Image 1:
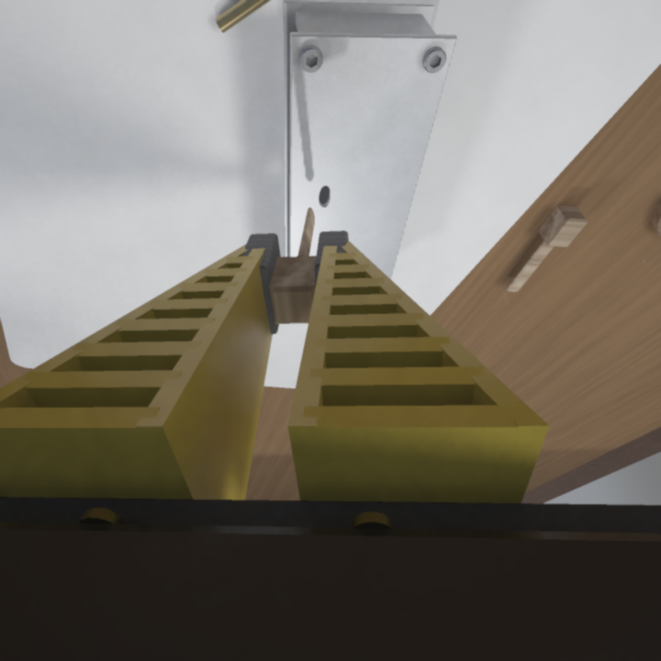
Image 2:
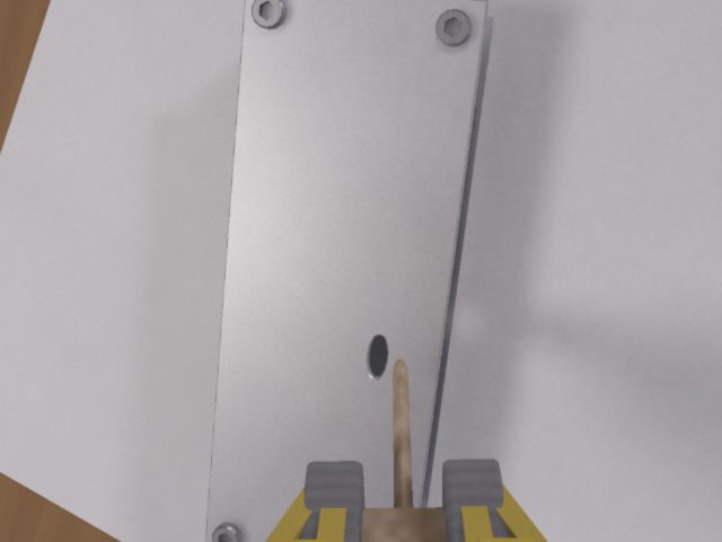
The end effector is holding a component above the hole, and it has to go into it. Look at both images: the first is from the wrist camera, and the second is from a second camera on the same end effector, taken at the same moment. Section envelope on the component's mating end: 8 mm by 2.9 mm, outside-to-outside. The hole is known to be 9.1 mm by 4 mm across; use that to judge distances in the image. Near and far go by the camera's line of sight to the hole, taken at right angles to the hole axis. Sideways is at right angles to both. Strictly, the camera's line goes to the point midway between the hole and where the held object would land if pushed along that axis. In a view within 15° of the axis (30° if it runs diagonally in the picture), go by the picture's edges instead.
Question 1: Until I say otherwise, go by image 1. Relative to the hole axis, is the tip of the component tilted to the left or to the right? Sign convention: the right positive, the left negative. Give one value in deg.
8
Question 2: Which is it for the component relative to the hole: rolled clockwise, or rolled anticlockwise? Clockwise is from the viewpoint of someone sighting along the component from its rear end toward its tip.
anticlockwise
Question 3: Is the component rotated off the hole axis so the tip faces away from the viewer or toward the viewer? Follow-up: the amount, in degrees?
19 degrees away
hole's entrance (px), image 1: (324, 196)
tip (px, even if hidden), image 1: (310, 217)
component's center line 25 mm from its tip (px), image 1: (304, 250)
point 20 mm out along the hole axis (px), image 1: (333, 234)
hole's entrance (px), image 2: (377, 357)
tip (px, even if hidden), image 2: (400, 374)
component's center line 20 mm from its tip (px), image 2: (402, 446)
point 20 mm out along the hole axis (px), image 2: (356, 389)
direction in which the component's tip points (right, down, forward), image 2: [0.02, -0.47, 0.88]
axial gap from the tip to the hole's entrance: 10.2 mm
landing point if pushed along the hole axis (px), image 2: (408, 358)
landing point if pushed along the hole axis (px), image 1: (307, 199)
